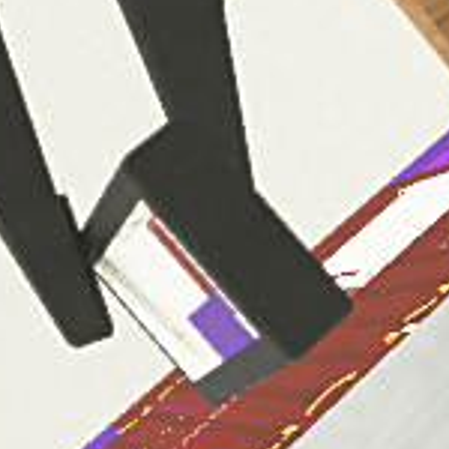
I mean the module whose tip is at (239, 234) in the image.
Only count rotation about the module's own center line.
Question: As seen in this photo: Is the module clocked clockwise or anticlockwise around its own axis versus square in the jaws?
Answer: anticlockwise
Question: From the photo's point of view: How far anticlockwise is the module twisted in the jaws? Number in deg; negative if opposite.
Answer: 22
